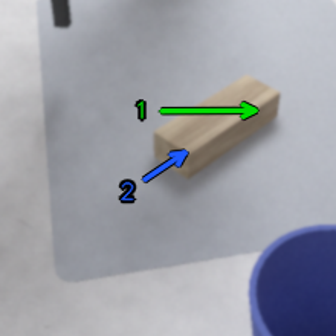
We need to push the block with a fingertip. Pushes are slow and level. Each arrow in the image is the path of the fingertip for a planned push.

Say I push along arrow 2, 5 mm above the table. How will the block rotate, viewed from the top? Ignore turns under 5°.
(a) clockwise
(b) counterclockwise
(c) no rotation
c
